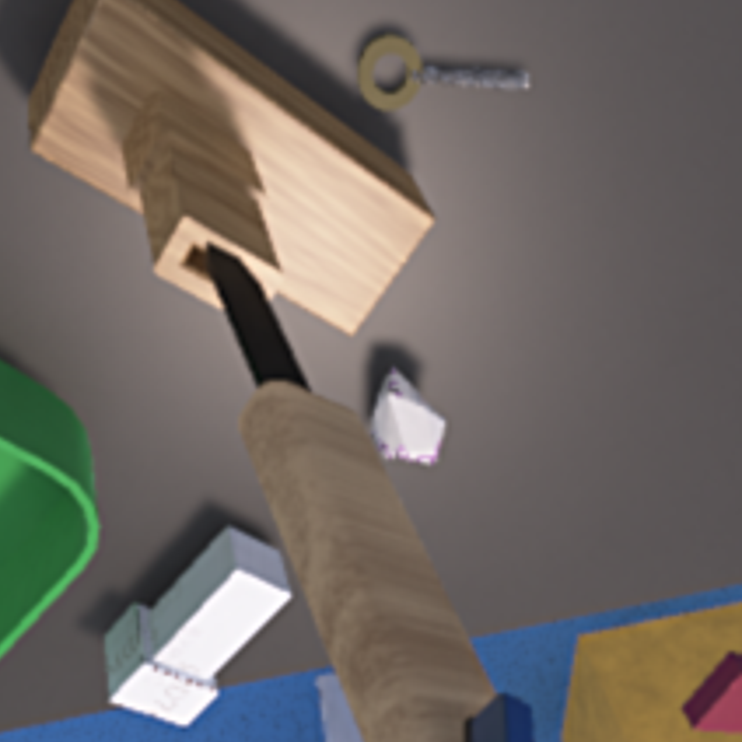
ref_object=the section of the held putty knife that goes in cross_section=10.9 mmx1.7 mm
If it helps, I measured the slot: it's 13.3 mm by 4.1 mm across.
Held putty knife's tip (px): [222, 250]
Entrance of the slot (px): [220, 273]
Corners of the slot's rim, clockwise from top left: [194, 246], [256, 282], [245, 299], [183, 264]
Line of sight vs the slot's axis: 28°
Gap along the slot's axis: 0.3 cm
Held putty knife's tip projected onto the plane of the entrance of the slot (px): [220, 242]
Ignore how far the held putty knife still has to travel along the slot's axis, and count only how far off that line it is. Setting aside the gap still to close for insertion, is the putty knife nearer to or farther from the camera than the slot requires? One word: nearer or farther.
nearer
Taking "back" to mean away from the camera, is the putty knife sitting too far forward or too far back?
too far forward
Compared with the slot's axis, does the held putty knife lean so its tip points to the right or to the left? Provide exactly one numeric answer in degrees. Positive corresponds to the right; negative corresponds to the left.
-5
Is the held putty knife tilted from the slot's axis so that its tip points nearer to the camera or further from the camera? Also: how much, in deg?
5° nearer
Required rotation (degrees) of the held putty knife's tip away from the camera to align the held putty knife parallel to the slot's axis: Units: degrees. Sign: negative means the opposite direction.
5
